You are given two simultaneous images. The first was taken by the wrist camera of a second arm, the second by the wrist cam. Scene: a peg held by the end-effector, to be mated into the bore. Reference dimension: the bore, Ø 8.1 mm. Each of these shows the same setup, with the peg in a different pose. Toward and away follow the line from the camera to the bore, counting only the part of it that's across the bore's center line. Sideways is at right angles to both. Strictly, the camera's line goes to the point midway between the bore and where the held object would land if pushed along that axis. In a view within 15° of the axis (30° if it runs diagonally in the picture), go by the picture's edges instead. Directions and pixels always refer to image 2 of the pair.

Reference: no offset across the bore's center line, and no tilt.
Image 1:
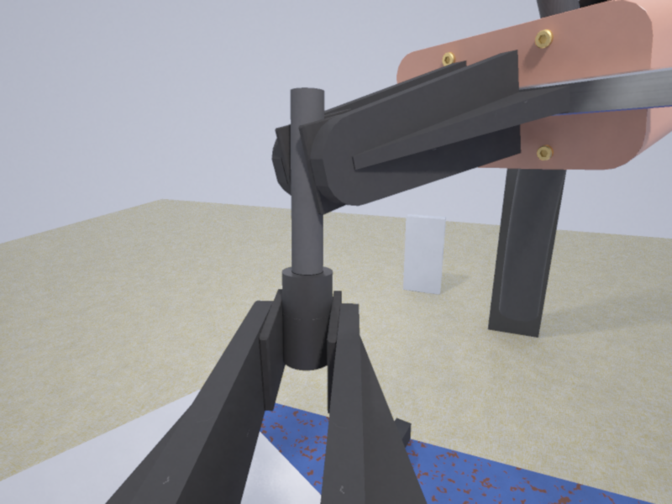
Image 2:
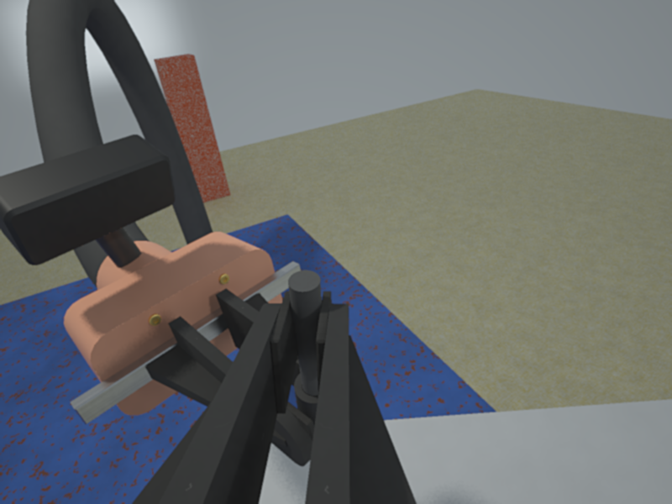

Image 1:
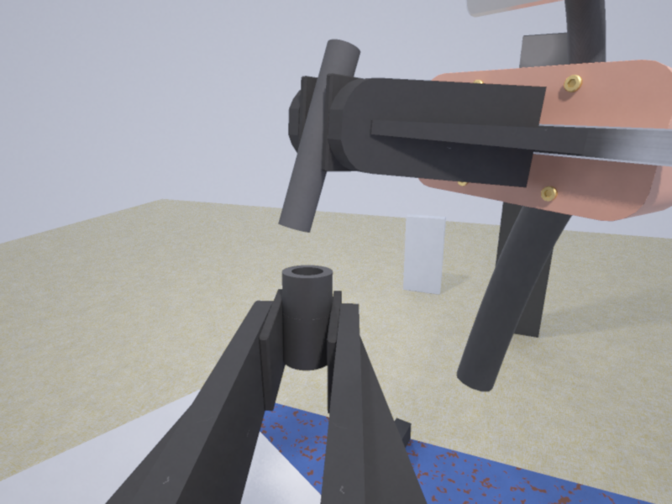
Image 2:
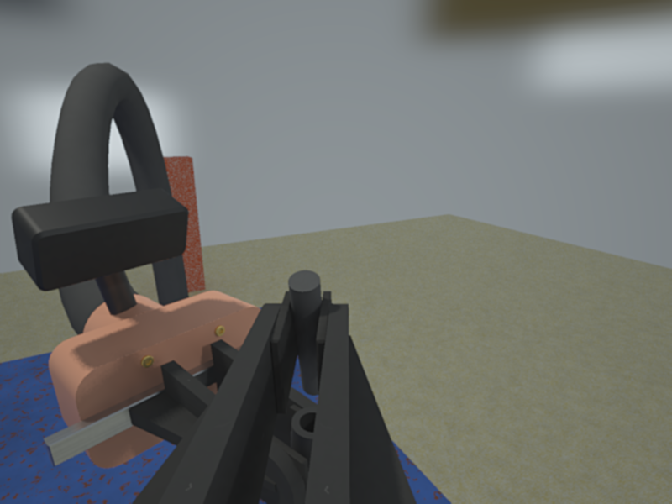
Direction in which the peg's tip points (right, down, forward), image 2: [0.03, 0.79, 0.61]

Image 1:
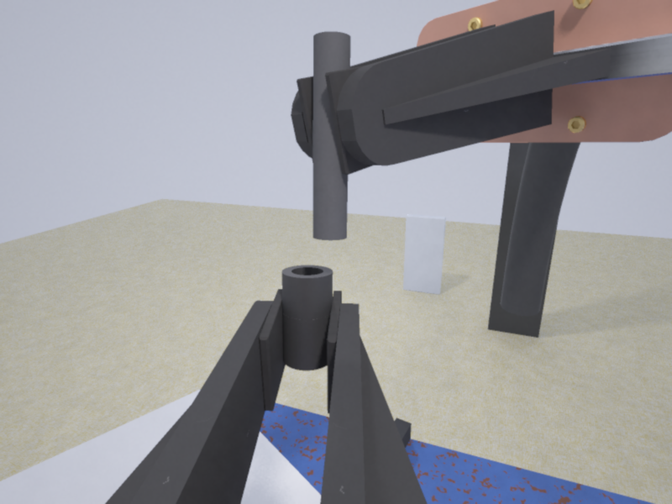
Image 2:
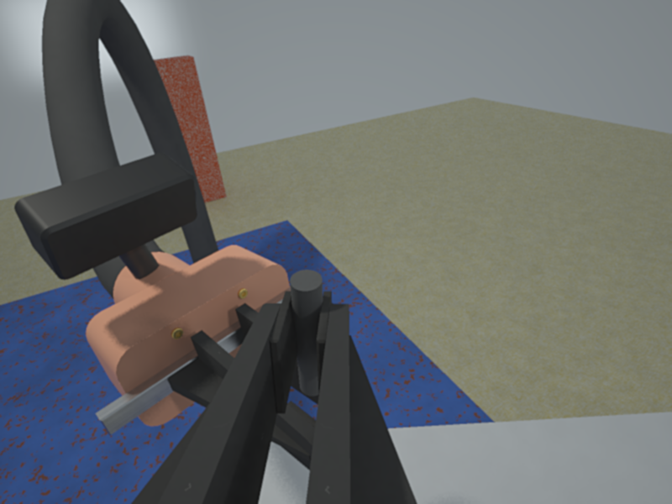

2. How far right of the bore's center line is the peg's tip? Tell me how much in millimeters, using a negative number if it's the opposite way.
-8.3
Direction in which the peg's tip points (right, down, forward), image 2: [0.00, 0.80, 0.61]

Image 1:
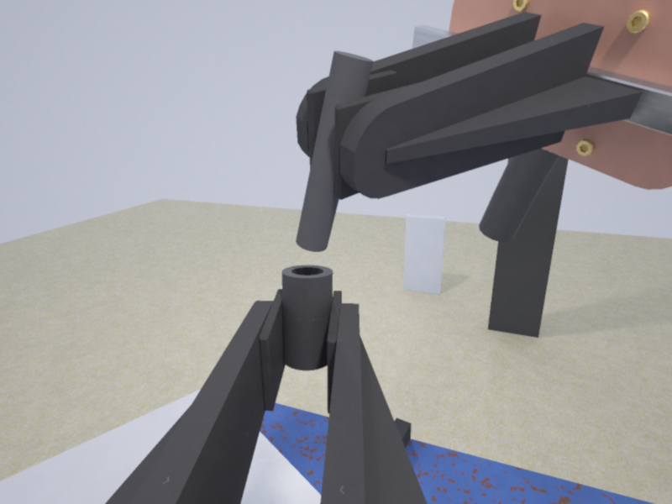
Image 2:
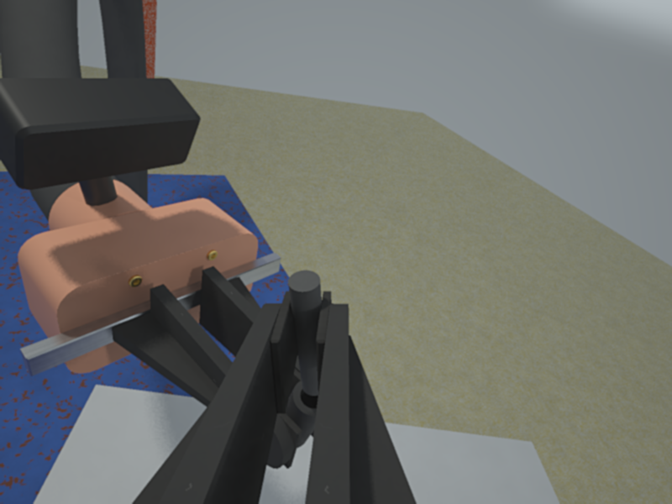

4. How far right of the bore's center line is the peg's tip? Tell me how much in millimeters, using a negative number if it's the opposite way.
-1.3
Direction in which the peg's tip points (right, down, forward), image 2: [0.03, 0.79, 0.61]

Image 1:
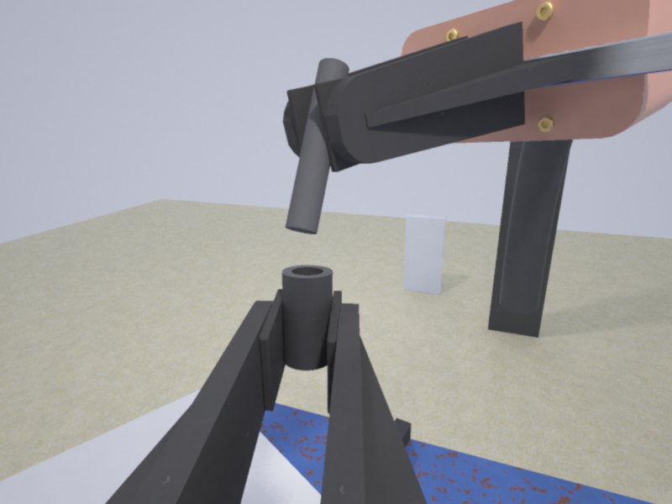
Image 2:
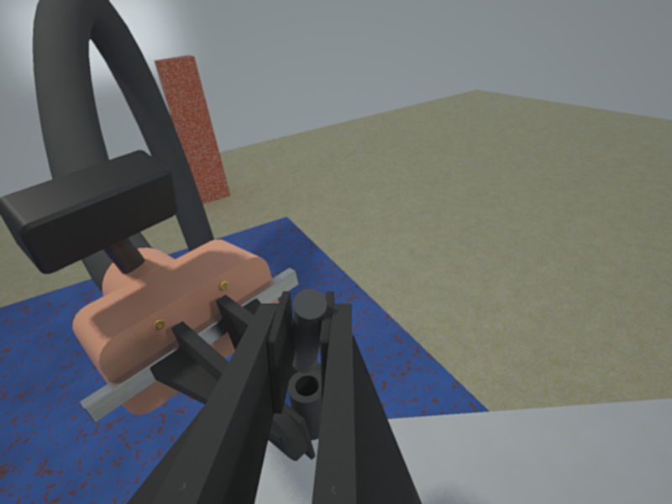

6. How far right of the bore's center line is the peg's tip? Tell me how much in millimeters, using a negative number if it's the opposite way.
0.3
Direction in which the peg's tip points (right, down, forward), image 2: [-0.09, 0.54, 0.84]

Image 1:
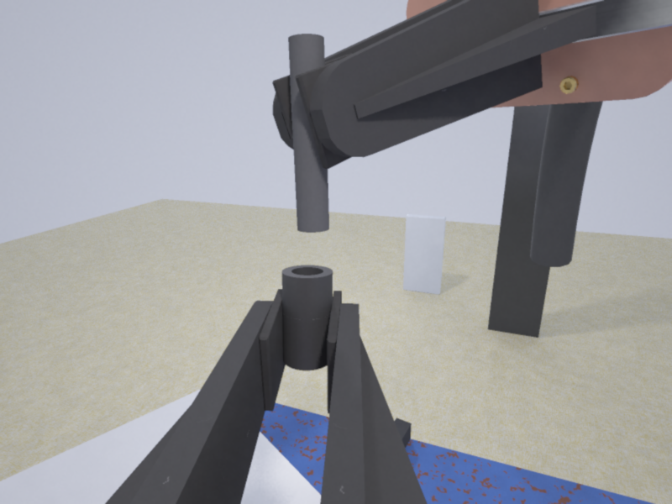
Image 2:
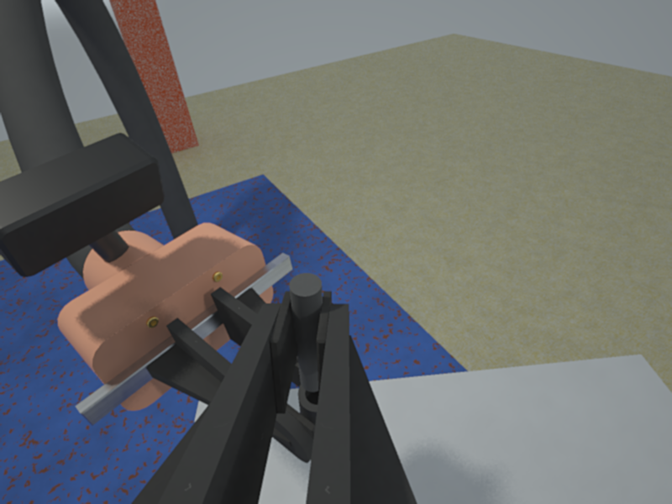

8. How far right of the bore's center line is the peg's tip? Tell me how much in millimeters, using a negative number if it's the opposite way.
-1.1
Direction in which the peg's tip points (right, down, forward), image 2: [0.01, 0.75, 0.66]
